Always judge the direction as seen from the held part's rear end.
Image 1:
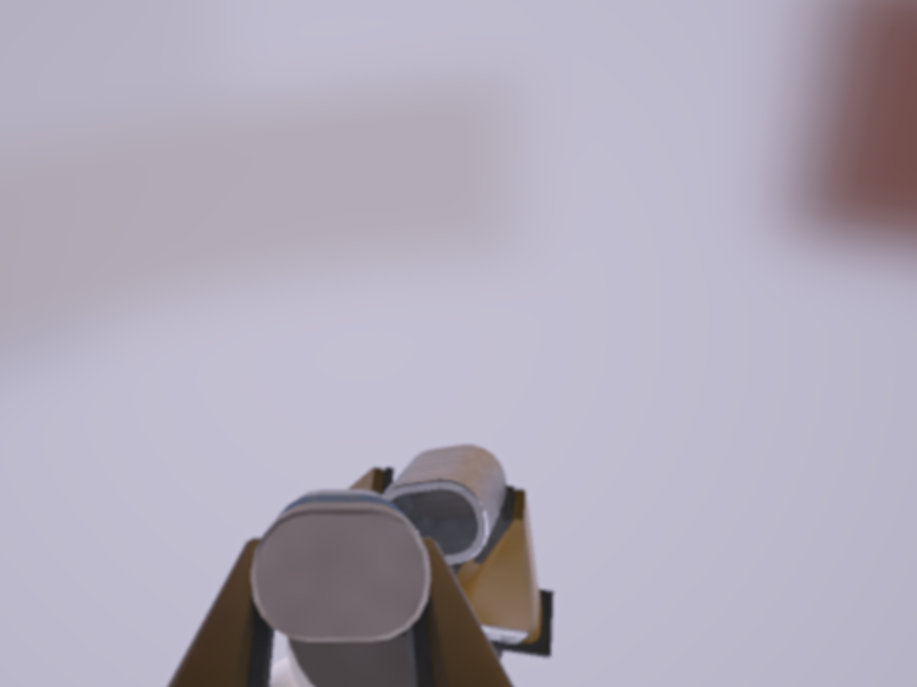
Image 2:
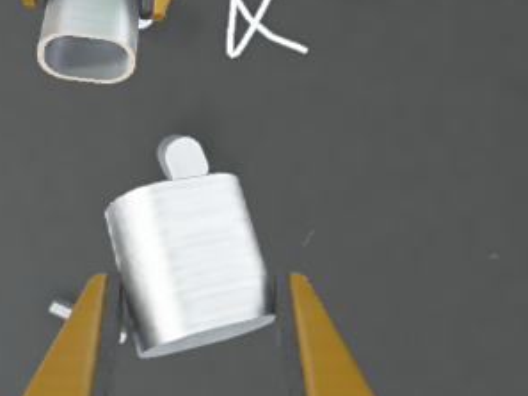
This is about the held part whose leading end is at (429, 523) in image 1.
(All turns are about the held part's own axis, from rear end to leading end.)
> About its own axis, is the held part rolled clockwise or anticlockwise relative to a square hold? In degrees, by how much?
clockwise, 23°
